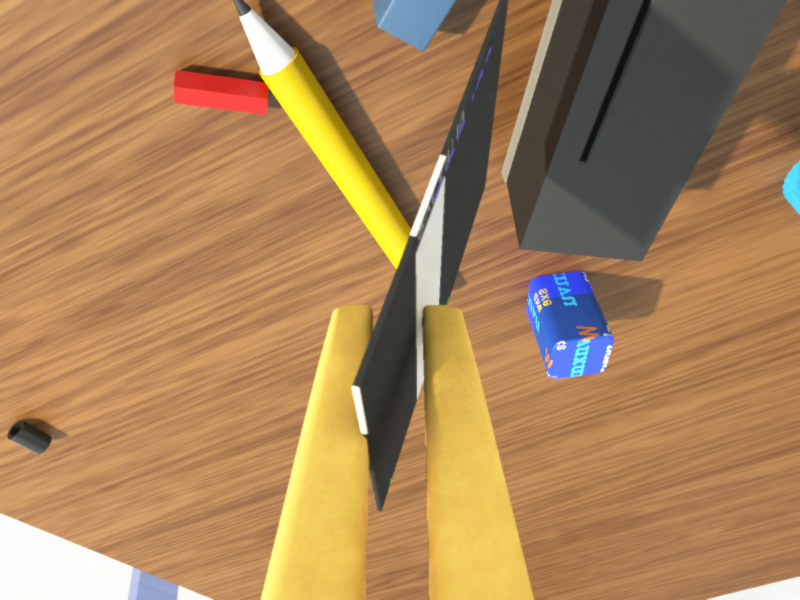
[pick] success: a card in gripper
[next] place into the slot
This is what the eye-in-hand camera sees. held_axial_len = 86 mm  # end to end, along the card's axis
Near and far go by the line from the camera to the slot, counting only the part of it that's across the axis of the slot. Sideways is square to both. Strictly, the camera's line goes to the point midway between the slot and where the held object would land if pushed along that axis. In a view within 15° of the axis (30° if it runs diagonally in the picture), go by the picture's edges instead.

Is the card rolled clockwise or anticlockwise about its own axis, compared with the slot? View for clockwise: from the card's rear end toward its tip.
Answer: Anticlockwise
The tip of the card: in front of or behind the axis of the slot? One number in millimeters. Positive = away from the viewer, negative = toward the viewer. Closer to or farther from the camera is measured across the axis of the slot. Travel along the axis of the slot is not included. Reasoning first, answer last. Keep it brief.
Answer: Tip at (494,100), slot at (621,69)
Gap along the axis ≈ 20.7 mm
Pushed straight in, it lands at (485,57)
Its miss has a component of 67.8 px toward the viewer
Scale that way ≈ 3.69 px/mm
Offset = 67.8 / 3.69 = 18.4 mm
So: -18.4
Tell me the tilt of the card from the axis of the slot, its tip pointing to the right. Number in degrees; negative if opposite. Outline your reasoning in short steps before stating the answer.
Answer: Tip at (494,100)
50 mm back along its center line: (433,278)
If it were straight, that would be at (525,252)
The difference has a component of 98.9 px to the left
At about 5.66 px/mm, that's 98.9 / 5.66 = 17.5 mm
Its rear end leans asin(17.5 / 50) = 20° that way, so its tip points to the right
So: +20
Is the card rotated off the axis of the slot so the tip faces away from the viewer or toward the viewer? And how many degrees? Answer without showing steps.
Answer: 2 deg toward
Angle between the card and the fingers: 21 deg
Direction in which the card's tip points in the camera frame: [0.30, -0.81, 0.51]
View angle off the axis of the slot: 32 deg
